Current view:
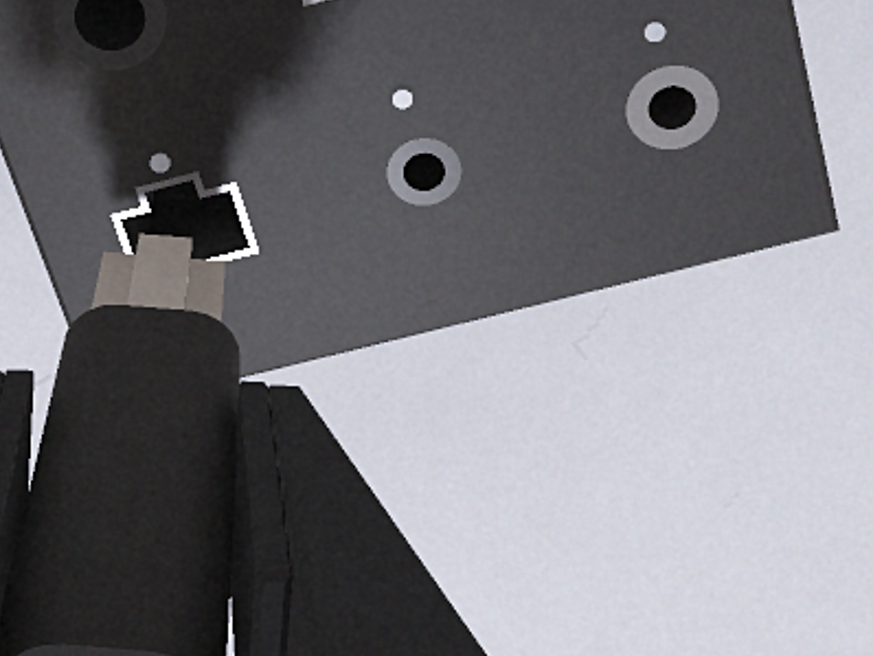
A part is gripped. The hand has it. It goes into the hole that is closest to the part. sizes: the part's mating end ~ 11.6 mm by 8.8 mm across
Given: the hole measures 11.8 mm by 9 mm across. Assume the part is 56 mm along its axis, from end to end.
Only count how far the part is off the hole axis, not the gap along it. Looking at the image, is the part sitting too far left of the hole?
Yes
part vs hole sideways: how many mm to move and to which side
1.6 mm, right
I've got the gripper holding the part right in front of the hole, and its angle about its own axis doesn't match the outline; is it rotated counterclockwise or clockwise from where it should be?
It's rotated 21.2° clockwise from where it should be.
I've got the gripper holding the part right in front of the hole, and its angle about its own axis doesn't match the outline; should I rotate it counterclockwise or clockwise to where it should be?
Rotate it 21.2° counterclockwise.
